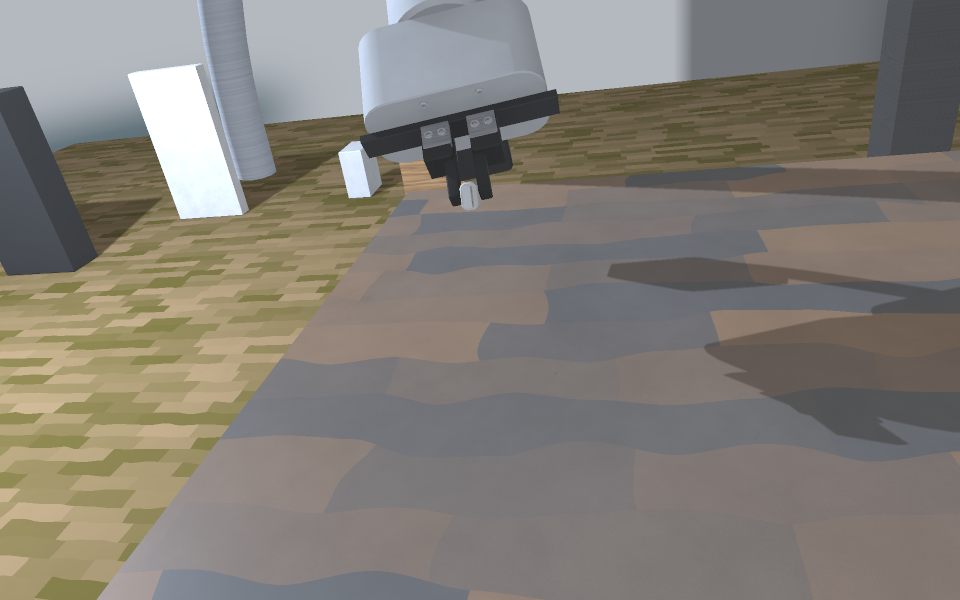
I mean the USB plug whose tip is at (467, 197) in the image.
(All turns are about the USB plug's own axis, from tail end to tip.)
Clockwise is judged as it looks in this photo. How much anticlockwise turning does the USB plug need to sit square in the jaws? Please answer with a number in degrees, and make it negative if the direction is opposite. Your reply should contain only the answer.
6
